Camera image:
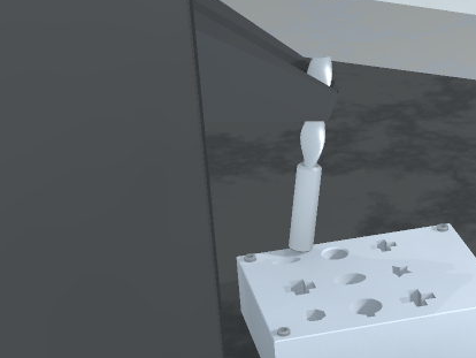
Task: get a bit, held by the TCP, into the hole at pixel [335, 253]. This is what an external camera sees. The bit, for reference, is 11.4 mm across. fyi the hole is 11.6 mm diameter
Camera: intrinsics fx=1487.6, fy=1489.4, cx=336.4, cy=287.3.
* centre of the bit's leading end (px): (300, 249)
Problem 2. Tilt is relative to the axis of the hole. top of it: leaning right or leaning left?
right
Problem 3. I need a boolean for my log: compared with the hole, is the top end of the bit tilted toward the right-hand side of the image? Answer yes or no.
yes
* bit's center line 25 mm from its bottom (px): (306, 198)
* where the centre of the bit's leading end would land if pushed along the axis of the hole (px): (300, 252)
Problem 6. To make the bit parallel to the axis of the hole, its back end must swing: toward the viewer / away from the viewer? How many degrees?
6.8° toward
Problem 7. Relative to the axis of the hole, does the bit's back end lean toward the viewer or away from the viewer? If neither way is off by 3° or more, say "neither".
away
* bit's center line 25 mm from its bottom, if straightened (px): (297, 200)
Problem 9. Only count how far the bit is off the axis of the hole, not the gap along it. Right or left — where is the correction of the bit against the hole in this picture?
Right
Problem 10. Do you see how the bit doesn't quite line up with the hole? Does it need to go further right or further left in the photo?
It needs to go further right.
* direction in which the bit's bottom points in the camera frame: [-0.11, 0.93, 0.36]
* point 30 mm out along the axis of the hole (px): (332, 194)
